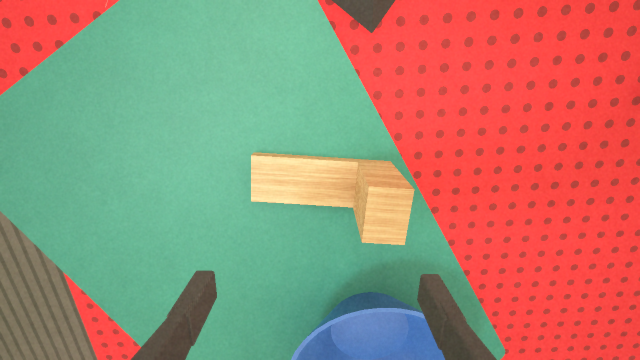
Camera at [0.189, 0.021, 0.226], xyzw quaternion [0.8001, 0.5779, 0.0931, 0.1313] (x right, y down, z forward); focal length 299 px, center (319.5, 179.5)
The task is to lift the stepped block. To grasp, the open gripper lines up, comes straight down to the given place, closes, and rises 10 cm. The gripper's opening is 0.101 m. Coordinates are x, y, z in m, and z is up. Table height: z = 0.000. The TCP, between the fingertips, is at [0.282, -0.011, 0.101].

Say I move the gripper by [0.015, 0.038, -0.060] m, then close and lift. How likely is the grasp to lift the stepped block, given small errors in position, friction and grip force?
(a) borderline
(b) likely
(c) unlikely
b

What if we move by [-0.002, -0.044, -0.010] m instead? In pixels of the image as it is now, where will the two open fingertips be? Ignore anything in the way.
[146, 289] and [333, 292]

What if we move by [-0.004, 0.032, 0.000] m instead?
[273, 260] and [481, 263]

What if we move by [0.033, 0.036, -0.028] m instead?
[308, 282] and [474, 285]

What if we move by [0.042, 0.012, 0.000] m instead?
[268, 340] and [456, 342]
